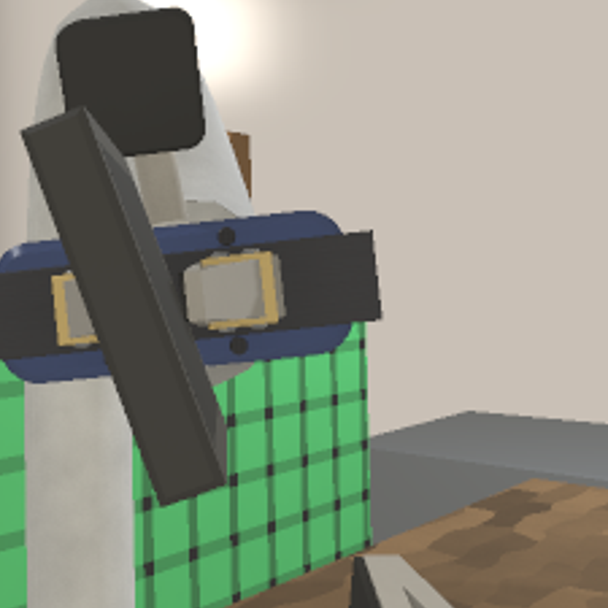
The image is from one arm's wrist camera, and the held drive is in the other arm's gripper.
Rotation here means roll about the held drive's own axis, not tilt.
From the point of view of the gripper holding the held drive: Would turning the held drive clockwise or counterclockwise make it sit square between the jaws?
Counterclockwise
